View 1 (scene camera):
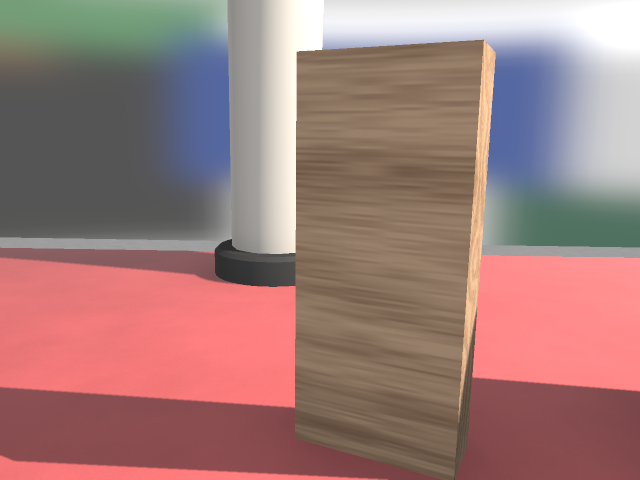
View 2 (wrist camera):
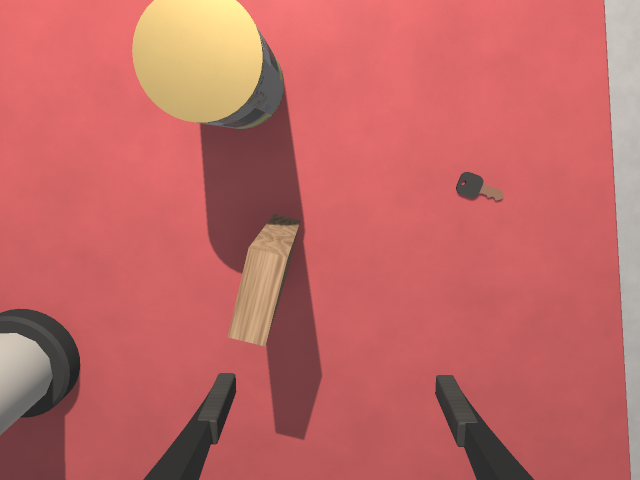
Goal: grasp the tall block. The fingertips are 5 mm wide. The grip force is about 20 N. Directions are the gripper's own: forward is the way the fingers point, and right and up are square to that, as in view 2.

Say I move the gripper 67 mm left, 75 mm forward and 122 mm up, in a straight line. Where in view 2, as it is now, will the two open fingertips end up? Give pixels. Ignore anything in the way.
(115, 65) and (269, 65)

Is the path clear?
Yes.

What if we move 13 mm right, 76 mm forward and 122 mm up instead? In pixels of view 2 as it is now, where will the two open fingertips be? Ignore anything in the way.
(285, 66) and (440, 65)

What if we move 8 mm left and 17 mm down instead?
(216, 423) and (412, 425)

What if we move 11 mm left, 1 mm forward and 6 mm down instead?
(206, 395) and (403, 396)
